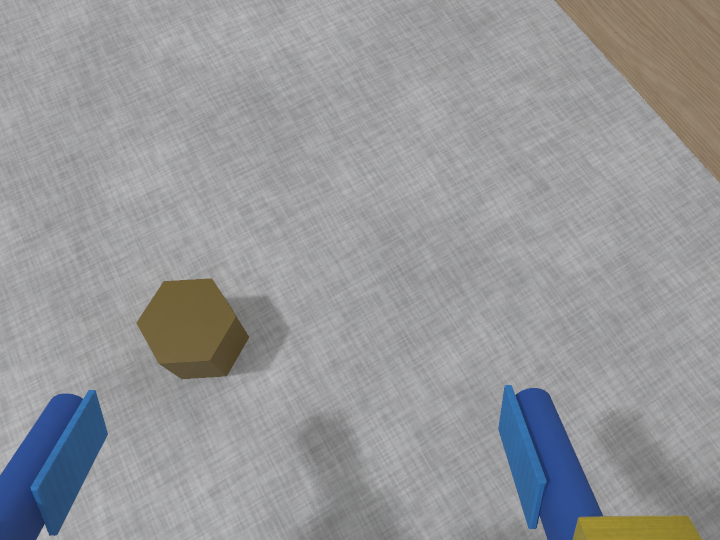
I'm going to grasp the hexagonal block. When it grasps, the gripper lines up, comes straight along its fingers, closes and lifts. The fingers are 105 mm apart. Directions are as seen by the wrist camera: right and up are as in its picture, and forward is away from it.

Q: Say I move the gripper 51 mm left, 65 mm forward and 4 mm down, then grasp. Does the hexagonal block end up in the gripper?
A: No.

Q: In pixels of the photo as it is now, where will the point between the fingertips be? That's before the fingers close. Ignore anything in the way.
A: (182, 378)

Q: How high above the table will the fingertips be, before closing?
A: 32 mm

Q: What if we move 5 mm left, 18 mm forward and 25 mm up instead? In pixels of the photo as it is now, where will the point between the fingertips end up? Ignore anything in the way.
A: (290, 309)
